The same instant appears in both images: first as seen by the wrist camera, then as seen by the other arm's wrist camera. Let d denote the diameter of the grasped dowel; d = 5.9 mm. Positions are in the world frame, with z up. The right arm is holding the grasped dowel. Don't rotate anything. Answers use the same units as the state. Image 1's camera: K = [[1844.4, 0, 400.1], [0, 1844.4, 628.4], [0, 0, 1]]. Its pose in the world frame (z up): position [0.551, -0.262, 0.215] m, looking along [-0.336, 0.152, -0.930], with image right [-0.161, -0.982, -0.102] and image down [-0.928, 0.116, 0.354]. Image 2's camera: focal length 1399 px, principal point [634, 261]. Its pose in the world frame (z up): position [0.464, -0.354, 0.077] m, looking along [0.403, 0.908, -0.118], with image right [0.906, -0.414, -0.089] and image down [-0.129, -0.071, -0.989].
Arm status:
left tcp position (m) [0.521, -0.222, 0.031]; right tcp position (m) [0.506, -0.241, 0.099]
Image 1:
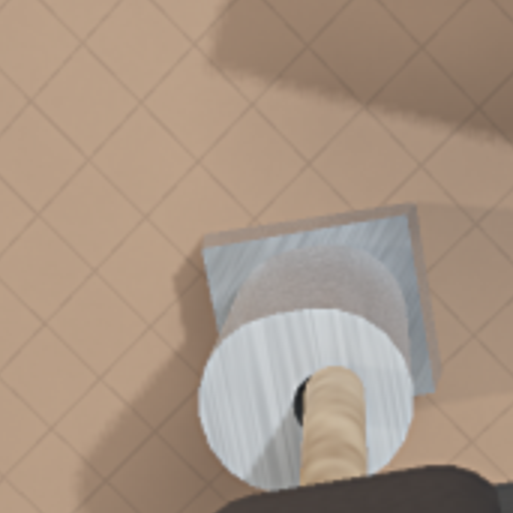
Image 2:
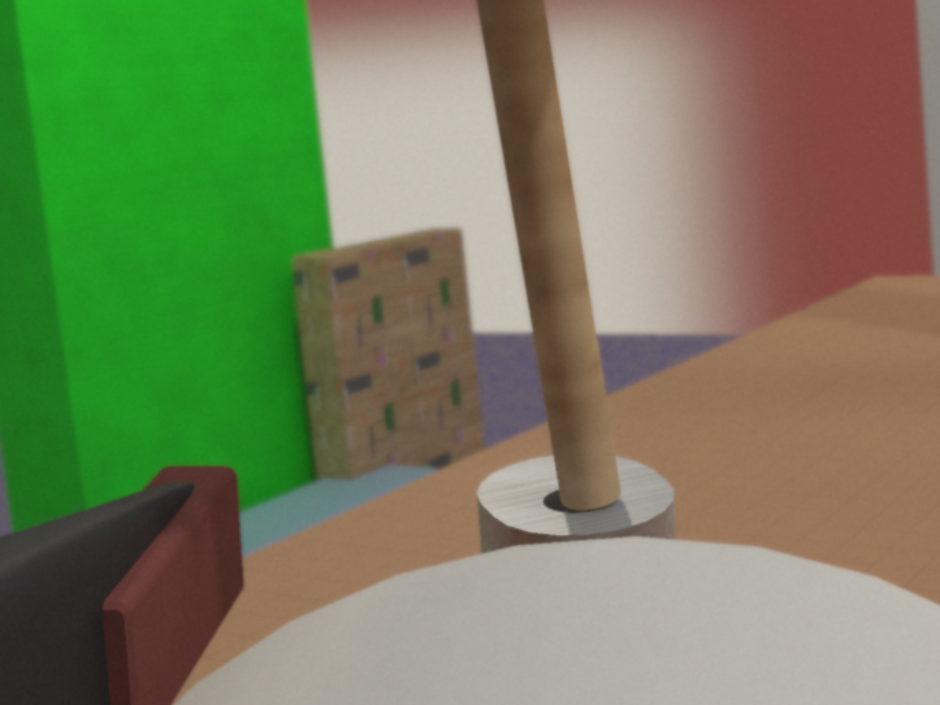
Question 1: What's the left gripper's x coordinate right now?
0.521 m
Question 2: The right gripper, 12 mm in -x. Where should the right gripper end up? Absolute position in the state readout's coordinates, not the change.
[0.494, -0.241, 0.099]
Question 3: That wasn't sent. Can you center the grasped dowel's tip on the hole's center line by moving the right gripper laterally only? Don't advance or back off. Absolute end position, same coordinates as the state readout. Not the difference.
[0.505, -0.240, 0.099]
